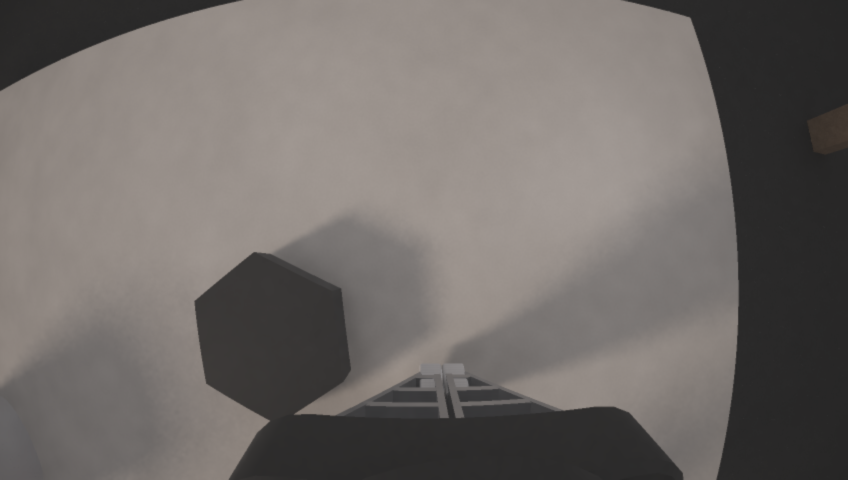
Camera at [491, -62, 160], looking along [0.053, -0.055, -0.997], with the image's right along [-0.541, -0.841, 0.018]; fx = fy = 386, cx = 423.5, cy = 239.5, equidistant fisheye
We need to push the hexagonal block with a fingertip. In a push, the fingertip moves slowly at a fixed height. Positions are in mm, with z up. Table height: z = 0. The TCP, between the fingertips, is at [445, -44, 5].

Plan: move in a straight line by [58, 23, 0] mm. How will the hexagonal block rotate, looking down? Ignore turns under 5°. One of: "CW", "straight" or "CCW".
CCW
